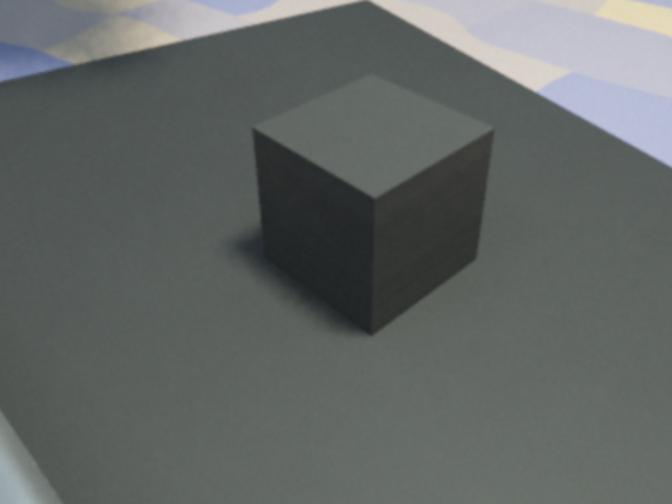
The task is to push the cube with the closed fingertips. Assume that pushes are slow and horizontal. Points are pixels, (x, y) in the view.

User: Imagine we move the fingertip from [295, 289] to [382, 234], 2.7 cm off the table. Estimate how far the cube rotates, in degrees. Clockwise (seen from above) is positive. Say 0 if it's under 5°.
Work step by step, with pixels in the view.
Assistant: In the view, it goes mostly right.
The center of mass is at [371, 197]. Projected to the push's height, it's at [371, 178].
The push's line passes below the center of mass.
Pushing right, below the center of mass, turns it counterclockwise.
Answer: -10
